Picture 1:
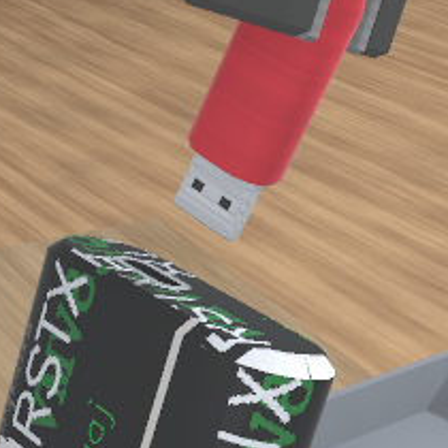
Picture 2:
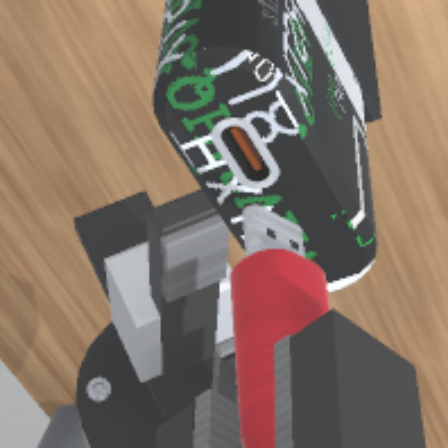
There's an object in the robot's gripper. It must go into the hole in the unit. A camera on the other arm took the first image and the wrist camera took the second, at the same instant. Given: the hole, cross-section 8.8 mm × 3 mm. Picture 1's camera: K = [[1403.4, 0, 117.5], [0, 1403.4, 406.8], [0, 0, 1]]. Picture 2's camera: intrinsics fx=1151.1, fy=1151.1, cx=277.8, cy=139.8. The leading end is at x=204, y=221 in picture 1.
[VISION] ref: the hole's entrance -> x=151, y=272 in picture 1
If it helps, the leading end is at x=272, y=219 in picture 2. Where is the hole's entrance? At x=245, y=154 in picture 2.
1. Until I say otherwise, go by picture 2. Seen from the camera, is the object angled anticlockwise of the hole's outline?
Yes
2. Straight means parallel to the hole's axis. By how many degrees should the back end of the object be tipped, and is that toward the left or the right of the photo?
5°, toward the left.
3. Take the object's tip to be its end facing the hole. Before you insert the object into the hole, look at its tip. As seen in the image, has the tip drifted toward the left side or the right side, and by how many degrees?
The left side, 5 degrees
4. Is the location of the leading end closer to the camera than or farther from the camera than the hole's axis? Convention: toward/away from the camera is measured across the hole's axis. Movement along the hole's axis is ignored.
Farther
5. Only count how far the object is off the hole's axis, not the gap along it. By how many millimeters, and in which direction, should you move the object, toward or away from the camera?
3.3 mm toward the camera
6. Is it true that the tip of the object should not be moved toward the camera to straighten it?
Yes
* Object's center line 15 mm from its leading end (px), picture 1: x=266, y=90
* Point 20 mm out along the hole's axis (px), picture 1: x=205, y=89
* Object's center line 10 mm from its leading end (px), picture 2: x=279, y=297
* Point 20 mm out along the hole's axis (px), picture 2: x=242, y=280
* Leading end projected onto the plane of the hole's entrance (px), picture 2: x=272, y=176
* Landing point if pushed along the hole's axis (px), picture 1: x=184, y=287
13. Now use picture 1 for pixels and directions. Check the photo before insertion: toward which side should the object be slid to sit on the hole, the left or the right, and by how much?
The left, 3.8 mm
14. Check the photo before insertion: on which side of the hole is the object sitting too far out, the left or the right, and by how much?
The right, 3.8 mm
